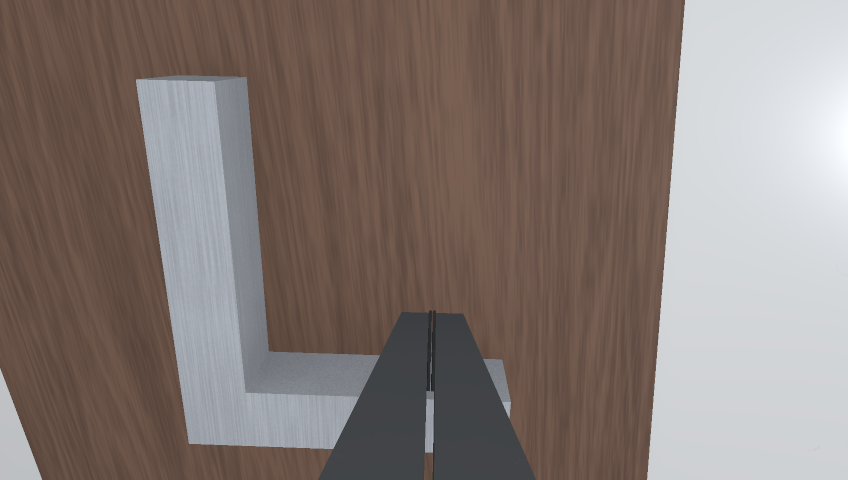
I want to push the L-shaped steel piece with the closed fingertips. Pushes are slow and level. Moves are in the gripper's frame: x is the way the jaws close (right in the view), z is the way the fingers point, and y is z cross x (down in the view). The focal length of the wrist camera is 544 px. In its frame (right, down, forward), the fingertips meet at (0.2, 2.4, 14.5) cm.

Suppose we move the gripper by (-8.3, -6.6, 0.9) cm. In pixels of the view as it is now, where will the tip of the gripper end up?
(73, 59)

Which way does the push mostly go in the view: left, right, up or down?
left

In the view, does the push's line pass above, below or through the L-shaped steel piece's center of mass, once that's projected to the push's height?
Above it

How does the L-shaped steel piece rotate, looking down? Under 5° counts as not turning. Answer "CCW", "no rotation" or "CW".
CCW

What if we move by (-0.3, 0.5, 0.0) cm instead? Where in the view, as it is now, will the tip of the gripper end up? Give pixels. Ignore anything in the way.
(420, 343)

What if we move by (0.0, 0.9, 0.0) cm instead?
(431, 355)

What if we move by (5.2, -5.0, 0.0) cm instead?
(671, 153)

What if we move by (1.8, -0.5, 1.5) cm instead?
(494, 285)

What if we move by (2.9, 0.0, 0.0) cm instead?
(542, 332)
